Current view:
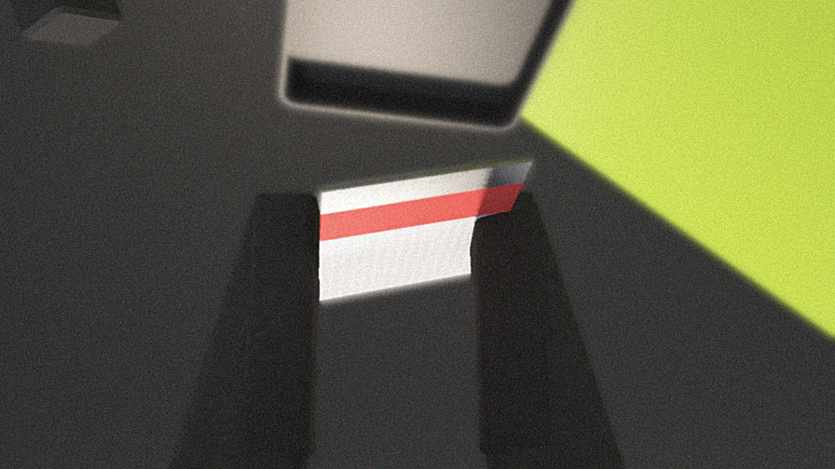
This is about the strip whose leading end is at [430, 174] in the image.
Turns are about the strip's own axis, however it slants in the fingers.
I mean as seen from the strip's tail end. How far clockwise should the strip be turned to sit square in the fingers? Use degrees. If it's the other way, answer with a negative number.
-13
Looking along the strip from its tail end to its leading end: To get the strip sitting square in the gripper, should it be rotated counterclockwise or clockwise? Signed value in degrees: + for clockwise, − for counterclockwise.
-13
